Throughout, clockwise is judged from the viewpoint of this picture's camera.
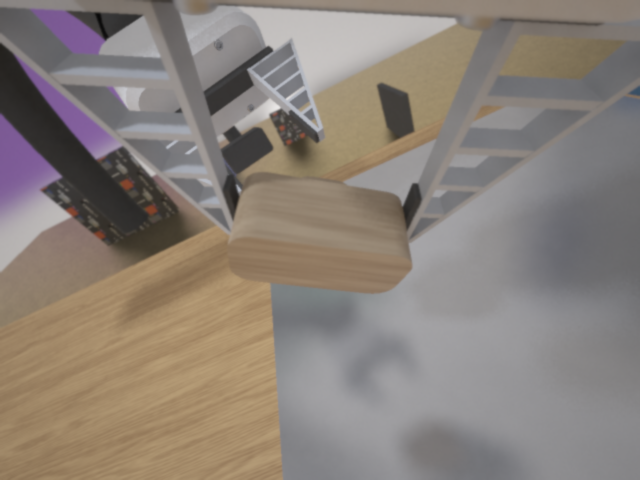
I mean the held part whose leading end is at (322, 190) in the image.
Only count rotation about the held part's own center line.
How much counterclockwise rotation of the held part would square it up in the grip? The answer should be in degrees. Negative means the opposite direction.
9
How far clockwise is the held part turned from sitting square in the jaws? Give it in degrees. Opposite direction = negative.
9
